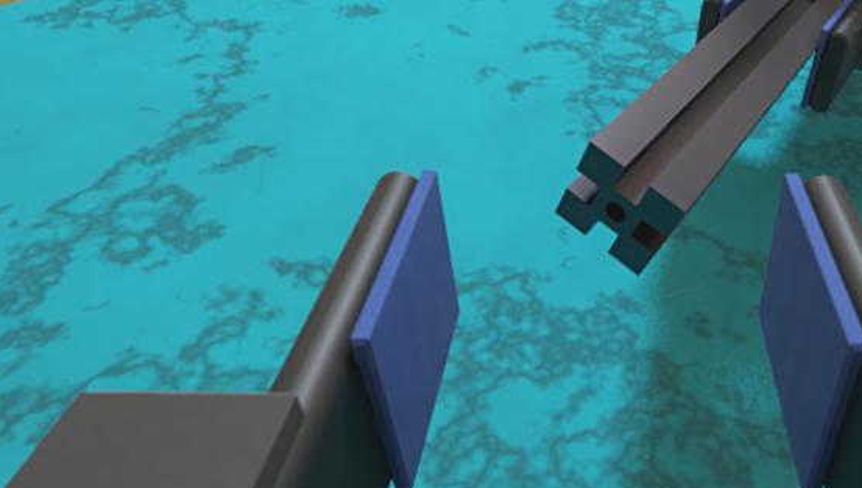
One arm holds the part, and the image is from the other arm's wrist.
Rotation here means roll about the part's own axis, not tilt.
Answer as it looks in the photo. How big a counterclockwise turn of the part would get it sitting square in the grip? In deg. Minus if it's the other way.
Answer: 20

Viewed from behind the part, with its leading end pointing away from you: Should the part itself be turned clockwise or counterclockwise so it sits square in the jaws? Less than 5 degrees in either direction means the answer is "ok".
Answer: clockwise

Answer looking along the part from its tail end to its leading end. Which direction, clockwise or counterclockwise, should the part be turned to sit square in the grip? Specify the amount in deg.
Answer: clockwise, 20 degrees

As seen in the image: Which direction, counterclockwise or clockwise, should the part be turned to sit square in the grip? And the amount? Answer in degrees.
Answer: counterclockwise, 20 degrees
